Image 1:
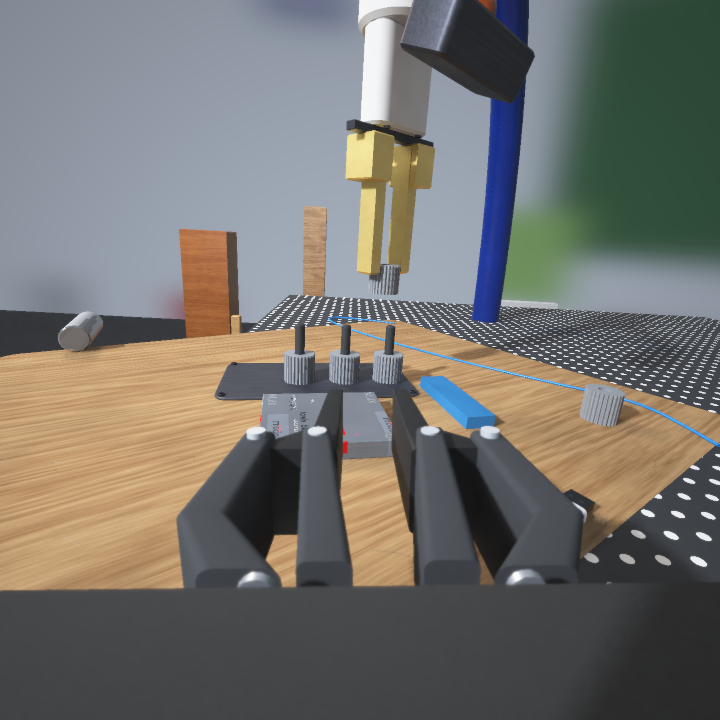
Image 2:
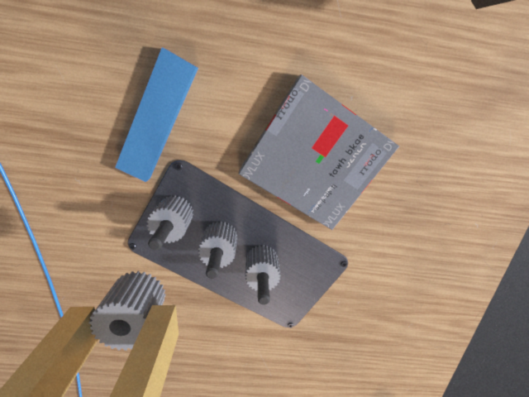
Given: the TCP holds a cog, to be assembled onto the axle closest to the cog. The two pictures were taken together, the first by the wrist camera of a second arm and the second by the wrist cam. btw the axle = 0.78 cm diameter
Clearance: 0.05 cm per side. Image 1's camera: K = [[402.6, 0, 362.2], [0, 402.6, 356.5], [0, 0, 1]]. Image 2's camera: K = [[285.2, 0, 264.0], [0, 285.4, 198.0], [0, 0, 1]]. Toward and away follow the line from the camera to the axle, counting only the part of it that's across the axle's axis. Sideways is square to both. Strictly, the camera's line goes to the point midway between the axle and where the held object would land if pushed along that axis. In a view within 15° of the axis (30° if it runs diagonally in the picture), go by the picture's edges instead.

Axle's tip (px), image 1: [390, 325]
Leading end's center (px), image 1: [383, 292]
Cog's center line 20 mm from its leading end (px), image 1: [385, 268]
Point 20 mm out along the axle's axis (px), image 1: [392, 301]
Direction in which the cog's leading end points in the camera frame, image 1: [-0.06, 0.95, 0.31]
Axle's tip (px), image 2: [154, 245]
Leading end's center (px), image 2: [139, 292]
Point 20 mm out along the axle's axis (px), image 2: [141, 265]
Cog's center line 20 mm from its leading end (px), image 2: [123, 322]
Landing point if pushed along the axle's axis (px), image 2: [156, 262]
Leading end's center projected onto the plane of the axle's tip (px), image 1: [381, 323]
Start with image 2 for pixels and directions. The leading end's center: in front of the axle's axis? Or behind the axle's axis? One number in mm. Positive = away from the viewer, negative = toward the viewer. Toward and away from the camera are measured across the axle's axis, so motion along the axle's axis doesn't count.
+10
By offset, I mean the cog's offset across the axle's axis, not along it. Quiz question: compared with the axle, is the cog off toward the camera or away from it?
Away from it
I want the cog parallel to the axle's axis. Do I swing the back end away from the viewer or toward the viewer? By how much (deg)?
Away, 1 degree
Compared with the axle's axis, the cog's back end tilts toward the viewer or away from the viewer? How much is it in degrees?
Toward, 1 degree
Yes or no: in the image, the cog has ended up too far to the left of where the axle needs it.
No
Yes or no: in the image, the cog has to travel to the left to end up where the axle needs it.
Yes
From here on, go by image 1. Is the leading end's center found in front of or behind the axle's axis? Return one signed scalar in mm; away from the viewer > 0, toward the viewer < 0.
+8
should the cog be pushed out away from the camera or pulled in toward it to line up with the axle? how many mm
pulled in toward the camera, 8 mm
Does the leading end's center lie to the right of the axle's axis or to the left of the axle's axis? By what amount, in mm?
Left, 9 mm
